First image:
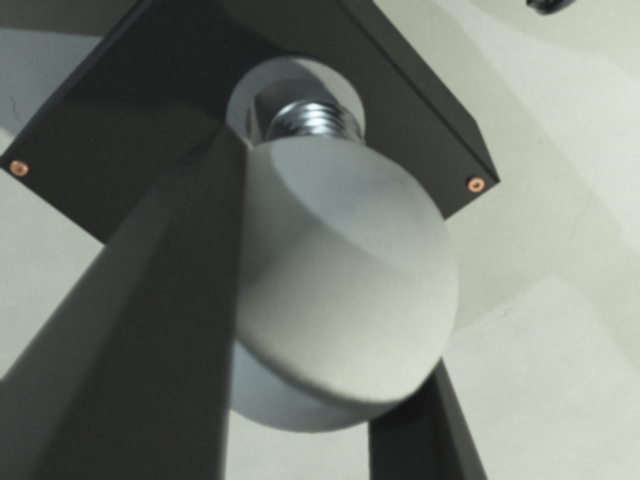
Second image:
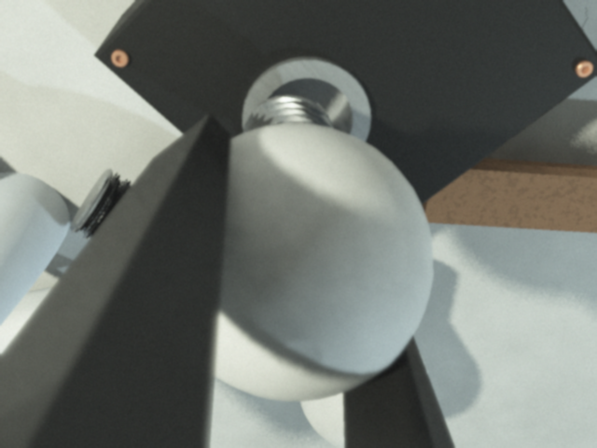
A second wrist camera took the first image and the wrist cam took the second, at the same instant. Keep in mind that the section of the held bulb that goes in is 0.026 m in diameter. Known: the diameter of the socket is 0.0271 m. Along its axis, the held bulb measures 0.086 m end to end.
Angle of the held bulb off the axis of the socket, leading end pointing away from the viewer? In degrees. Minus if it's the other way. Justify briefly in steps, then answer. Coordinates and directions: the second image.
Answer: If it were straight, the held bulb would be seen about 25° from end-on
It's seen about 25° from end-on
Its back end leans 25 - 25 = 0°
So: 0

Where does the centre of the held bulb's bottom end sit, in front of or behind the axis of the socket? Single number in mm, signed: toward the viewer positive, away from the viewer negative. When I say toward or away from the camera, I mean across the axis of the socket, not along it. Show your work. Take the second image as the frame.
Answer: The second image: leading end at (288, 135), socket at (306, 122)
The first image: leading end at (315, 141), socket at (295, 126)
Let g be the gap along the axis, d the offset away from the second image's camera, and s the offset to the right in the second image
s ≈ -5.4 mm
In the second image it looks 3.1 mm out along the axis: 0.41 g + 0.91 d + 0.03 s = 3.1
In the first image it looks 3.6 mm out along the axis: 0.44 g - 0.89 d + 0.15 s = 3.6
Solving: g = 9.0 mm, d = -0.5 mm
So: 0.5

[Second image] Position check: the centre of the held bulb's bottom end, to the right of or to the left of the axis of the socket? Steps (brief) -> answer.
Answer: Leading end at (288, 135), socket at (306, 122)
Gap along the axis ≈ 9.0 mm
Pushed straight in, it lands at (288, 122)
Its miss has a component of 18.4 px to the left
Scale that way ≈ 3.43 px/mm
Offset = 18.4 / 3.43 = 5.4 mm
So: Left
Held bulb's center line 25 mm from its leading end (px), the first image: (313, 191)
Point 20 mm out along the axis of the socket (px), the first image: (292, 161)
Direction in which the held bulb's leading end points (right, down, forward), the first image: [0.01, -0.58, 0.82]
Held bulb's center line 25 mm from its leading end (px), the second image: (291, 179)
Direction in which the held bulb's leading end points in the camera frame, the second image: [-0.03, -0.55, 0.84]
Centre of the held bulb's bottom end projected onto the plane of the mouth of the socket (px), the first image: (315, 126)
